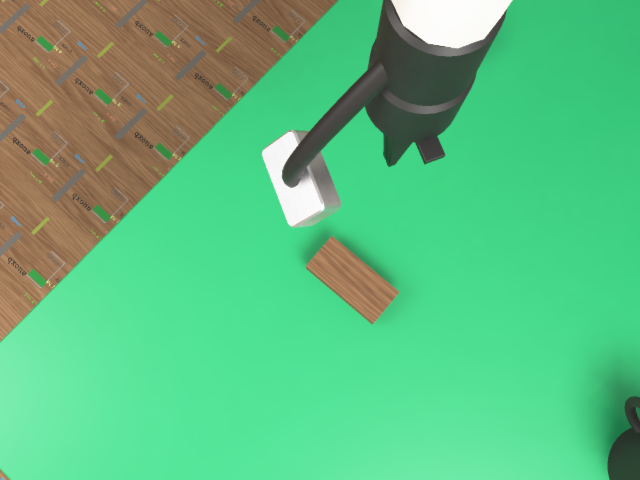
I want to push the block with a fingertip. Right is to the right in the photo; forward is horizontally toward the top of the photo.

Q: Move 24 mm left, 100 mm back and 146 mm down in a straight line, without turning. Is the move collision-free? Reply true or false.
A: false
